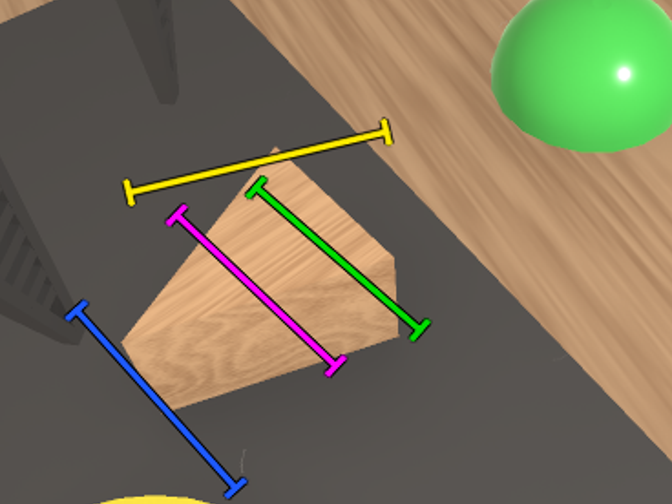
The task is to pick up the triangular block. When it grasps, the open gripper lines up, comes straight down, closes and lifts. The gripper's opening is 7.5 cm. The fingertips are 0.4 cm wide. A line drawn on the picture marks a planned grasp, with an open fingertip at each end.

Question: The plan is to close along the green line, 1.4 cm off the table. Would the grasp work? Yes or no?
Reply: Yes
